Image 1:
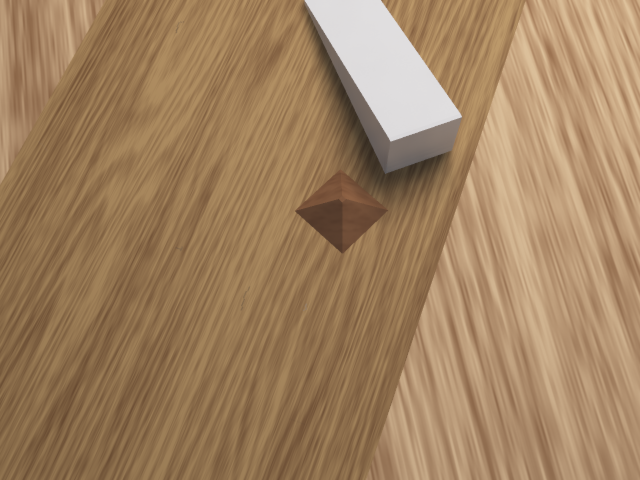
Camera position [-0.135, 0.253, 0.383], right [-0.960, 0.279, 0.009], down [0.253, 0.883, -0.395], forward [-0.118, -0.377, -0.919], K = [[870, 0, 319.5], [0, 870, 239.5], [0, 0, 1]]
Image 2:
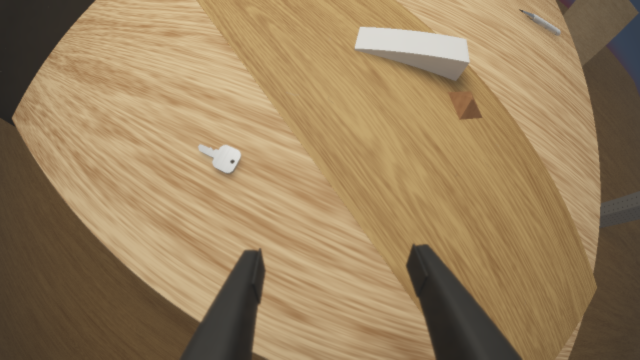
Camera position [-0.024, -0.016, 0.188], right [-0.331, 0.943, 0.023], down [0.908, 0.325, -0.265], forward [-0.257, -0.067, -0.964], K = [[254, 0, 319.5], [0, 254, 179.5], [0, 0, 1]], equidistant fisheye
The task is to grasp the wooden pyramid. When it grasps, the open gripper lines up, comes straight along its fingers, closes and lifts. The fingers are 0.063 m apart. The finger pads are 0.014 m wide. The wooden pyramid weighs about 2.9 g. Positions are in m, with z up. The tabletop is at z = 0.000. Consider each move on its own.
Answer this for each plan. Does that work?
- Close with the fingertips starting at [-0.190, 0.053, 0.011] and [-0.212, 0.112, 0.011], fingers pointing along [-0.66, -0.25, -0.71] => No.
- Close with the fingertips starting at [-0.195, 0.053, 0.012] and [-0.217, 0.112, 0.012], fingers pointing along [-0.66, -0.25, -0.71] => No.
